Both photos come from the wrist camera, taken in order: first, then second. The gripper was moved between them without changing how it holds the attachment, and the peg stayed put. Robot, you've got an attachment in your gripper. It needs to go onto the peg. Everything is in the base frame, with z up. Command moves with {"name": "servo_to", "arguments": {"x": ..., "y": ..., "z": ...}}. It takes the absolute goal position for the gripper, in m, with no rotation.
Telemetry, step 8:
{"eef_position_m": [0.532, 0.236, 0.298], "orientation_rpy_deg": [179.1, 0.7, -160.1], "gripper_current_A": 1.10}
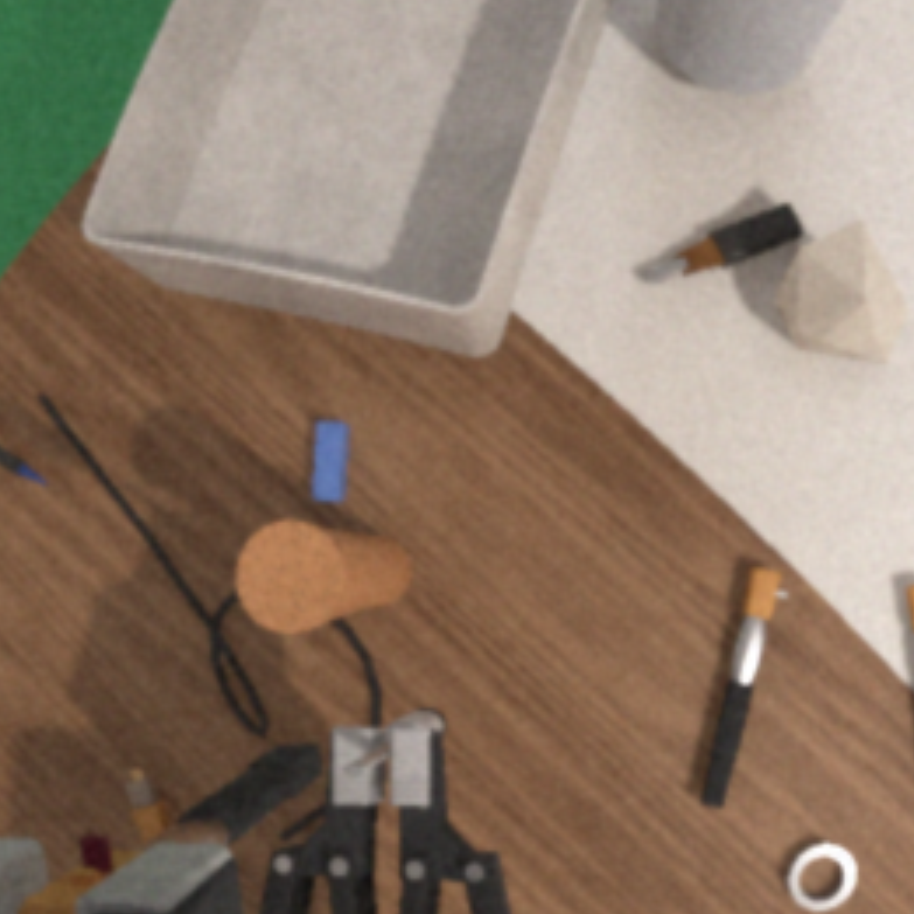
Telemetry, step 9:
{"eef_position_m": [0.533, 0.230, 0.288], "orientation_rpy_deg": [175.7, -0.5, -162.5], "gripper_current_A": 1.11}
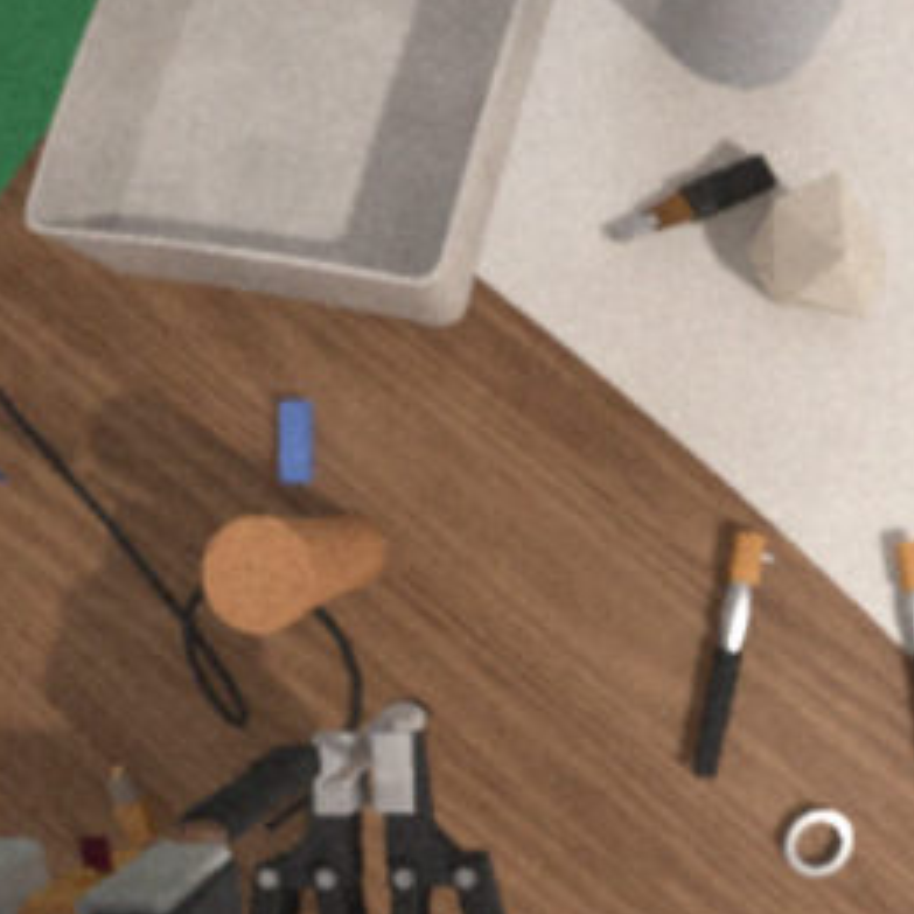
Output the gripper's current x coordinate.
0.533 m
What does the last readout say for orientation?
[175.7, -0.5, -162.5]
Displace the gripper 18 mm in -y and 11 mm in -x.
{"name": "servo_to", "arguments": {"x": 0.522, "y": 0.212, "z": 0.288}}
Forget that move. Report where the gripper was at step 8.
[0.532, 0.236, 0.298]
